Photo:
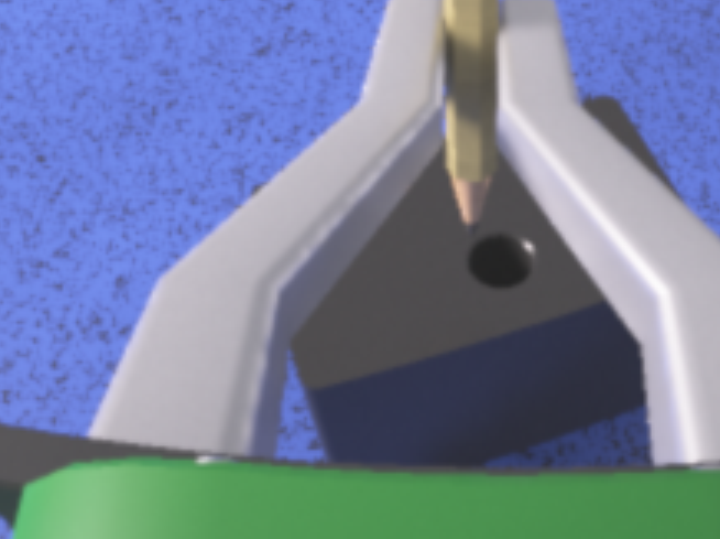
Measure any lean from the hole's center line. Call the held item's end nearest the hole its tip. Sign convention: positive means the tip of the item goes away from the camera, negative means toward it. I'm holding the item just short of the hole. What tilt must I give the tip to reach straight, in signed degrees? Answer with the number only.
13.8

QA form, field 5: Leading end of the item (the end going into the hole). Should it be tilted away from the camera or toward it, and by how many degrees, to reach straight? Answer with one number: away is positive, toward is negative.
13.8°

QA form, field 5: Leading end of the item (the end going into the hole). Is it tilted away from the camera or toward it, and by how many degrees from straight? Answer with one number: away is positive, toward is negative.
-13.8°

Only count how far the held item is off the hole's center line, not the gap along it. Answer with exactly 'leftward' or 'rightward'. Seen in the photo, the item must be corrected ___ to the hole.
rightward

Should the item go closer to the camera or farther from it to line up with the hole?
Farther

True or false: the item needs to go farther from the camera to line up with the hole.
True
